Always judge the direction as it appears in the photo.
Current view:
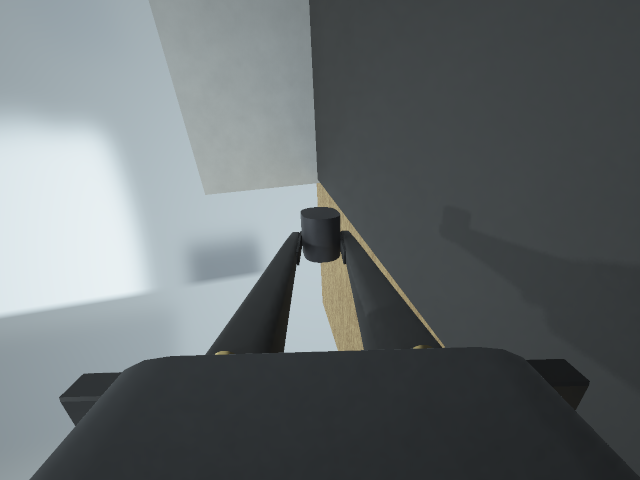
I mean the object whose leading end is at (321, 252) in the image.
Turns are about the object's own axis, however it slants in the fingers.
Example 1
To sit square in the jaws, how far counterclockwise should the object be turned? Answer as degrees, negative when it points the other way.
-11
